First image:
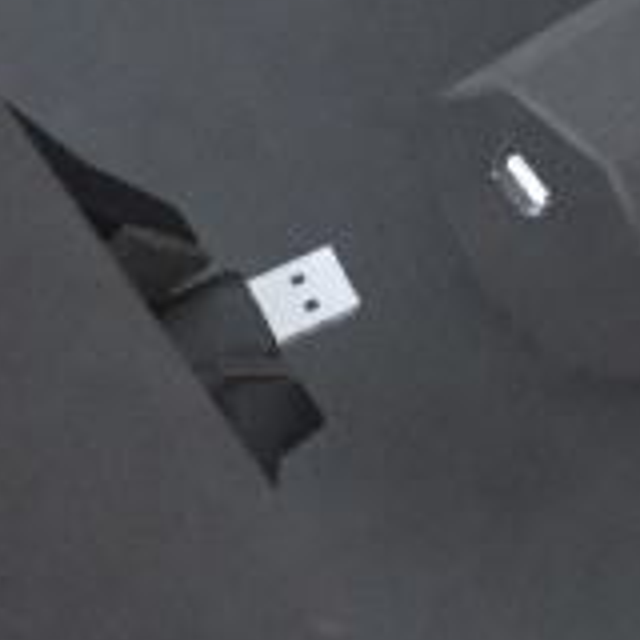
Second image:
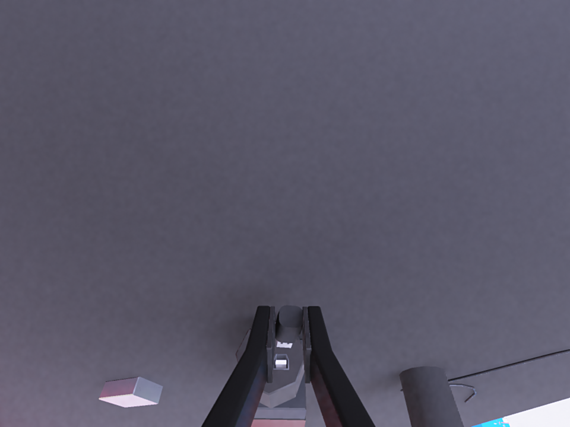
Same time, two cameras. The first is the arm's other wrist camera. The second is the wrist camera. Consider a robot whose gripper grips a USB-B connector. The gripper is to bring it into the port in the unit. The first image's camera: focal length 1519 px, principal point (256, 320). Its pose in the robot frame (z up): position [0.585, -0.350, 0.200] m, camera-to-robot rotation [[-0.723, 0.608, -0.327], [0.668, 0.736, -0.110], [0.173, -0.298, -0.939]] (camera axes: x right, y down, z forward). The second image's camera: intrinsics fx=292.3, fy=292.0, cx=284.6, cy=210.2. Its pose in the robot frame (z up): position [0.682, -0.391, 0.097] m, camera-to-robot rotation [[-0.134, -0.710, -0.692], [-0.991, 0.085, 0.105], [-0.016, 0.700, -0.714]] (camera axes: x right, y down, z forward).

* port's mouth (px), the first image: (519, 183)
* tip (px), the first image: (339, 283)
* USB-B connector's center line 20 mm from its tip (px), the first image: (193, 350)
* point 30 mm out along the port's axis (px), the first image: (331, 305)
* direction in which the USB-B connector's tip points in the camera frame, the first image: [0.87, -0.40, 0.28]
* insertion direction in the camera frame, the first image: [0.80, -0.51, 0.31]
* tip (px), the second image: (283, 340)
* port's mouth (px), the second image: (280, 361)
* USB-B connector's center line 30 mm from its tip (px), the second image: (291, 316)
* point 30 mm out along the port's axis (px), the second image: (280, 342)
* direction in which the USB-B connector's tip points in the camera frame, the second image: [-0.13, 0.71, 0.69]
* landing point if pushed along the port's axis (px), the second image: (284, 357)
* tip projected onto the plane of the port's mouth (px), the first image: (504, 177)

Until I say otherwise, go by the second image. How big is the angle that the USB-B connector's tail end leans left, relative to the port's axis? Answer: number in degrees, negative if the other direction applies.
-8

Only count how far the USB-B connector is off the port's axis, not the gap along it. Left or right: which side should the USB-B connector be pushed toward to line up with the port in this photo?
left

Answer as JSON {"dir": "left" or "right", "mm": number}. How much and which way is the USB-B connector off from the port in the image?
{"dir": "right", "mm": 2.1}

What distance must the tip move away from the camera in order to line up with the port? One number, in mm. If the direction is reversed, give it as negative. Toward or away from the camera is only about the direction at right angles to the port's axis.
-2.1

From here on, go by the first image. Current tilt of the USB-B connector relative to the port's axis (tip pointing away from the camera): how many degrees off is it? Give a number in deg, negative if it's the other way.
-1
